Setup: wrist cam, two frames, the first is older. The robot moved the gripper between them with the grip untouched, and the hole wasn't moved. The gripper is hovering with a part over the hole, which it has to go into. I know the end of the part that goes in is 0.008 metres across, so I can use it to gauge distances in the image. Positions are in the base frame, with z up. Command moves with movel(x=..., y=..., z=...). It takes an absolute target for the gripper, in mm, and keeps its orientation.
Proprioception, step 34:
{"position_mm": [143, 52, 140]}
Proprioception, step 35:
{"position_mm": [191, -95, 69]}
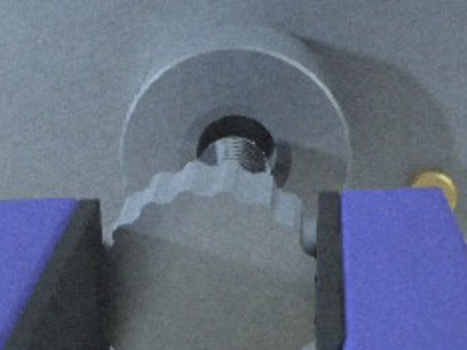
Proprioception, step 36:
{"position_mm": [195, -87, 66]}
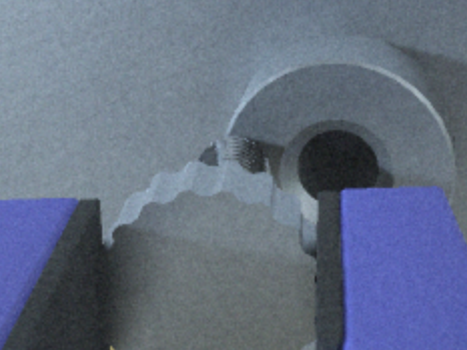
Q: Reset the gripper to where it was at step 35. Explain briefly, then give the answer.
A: Now at [195, -87, 66]
Move by [-4, -8, 3]
x: 195 - 4 = 191
y: -87 - 8 = -95
z: 66 + 3 = 69
Final answer: movel(x=191, y=-95, z=69)
